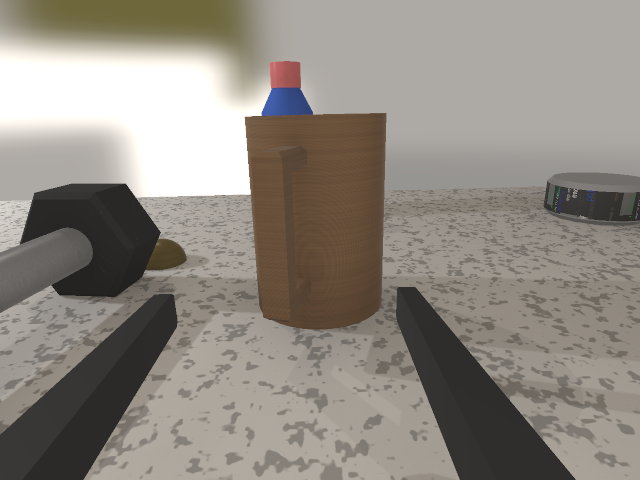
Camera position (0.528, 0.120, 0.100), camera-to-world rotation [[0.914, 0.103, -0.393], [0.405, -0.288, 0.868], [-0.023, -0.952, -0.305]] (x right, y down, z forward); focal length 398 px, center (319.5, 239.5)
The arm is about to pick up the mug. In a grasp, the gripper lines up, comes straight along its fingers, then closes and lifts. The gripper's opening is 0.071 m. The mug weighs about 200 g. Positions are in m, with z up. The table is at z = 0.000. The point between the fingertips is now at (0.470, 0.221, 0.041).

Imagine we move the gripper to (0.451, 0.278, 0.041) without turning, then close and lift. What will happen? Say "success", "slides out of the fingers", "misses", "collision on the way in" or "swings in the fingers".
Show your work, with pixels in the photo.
Open fingertips: (232, 247) and (385, 243)
Their height above the table: 0.041 m
Way in: clear.
The fingers overlap it by 0.032 m from their tips.
Width at the pads: 0.021 m
Once gripped, the pads press on it head-on.
Weight: about 200 g
Center of mass: (314, 226)
The pads can hold that.
Answer: success

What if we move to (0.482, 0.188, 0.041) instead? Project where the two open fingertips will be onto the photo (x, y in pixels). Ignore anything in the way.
(114, 377) and (411, 367)

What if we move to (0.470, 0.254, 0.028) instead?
(239, 301) and (414, 296)

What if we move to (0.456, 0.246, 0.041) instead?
(192, 274) and (374, 268)

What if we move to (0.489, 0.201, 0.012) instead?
(188, 443) and (440, 435)

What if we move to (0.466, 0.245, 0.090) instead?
(197, 144) and (405, 139)

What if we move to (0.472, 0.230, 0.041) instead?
(198, 297) and (406, 291)
